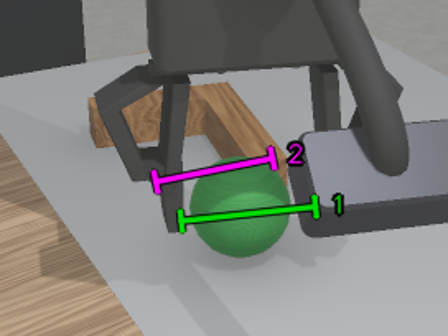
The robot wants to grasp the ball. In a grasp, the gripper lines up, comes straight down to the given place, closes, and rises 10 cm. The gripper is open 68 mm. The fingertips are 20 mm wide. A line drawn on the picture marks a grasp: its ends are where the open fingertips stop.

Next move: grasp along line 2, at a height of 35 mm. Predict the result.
It slips out as the fingers close.
